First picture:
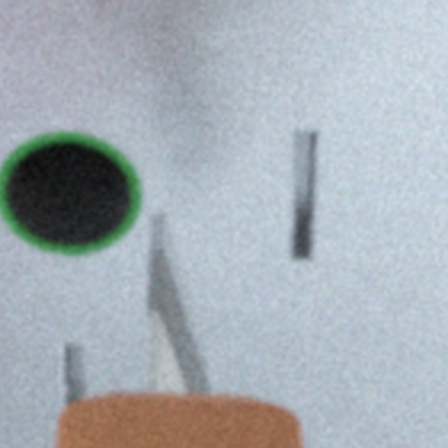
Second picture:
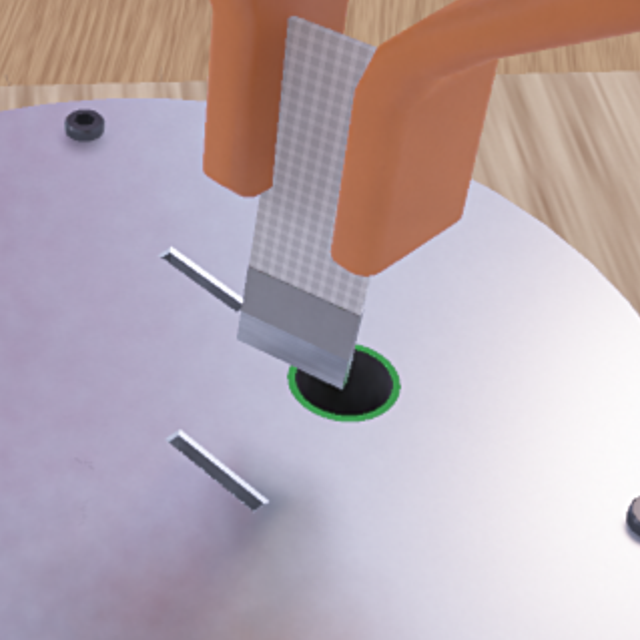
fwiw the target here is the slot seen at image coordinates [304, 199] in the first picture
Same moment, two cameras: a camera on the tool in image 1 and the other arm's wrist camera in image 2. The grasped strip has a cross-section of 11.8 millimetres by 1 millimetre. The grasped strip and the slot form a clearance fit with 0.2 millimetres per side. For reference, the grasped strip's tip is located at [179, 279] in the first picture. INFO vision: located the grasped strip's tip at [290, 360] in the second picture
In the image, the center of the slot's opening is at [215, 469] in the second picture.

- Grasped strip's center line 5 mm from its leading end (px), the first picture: [179, 328]

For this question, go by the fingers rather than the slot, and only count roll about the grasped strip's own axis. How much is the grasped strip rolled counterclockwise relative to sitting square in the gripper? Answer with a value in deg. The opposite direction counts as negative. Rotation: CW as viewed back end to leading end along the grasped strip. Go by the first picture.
16

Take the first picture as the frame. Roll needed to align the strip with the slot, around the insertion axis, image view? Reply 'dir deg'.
cw 16

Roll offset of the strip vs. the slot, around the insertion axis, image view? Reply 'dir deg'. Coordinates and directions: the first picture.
ccw 16
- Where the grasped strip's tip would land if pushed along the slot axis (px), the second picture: [282, 420]
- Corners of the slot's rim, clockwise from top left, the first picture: [297, 134], [316, 134], [311, 262], [292, 262]
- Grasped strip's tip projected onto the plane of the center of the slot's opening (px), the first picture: [180, 199]

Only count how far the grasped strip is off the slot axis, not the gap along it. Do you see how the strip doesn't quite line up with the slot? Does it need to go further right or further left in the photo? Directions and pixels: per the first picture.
It needs to go further right.
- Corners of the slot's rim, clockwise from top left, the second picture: [168, 439], [179, 432], [264, 501], [253, 509]
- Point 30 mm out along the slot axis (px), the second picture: [236, 239]

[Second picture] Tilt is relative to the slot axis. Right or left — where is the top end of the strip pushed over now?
It is pushed over to the right.

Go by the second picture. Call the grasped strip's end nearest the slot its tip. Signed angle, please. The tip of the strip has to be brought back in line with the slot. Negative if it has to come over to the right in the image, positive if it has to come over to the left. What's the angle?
-2°
